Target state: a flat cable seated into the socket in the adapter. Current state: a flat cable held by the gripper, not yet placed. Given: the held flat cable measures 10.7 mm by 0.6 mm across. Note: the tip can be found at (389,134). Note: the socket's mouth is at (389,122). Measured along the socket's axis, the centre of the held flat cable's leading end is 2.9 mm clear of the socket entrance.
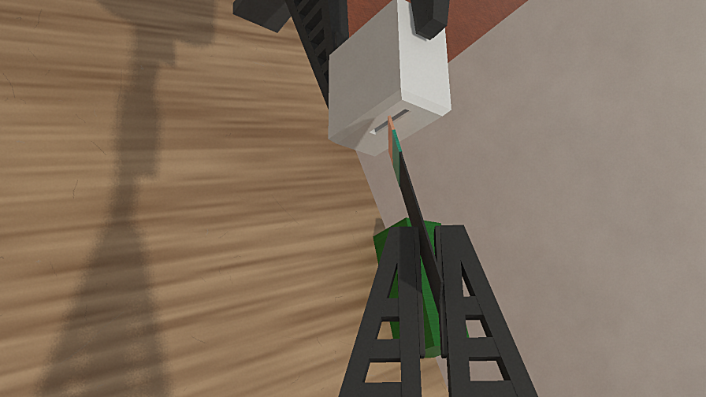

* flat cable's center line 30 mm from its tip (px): (426,253)
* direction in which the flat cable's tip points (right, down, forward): [-0.18, -0.77, 0.61]
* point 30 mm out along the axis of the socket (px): (394,260)
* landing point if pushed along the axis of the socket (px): (389,122)
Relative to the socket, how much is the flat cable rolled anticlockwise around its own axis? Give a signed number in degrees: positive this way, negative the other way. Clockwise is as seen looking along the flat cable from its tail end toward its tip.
38.2
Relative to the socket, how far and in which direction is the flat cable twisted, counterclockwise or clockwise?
It's twisted 38.2° counterclockwise.
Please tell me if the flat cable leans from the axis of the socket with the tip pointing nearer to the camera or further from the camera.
further
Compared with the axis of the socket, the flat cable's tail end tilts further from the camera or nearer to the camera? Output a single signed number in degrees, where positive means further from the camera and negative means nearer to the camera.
-15.2
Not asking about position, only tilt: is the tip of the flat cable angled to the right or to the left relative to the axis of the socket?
left
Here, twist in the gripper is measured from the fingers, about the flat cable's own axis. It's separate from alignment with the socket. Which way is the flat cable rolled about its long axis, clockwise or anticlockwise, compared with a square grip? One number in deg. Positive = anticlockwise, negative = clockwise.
-0.2
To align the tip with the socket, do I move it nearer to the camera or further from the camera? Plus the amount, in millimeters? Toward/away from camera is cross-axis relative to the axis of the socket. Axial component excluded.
further, 0.1 mm
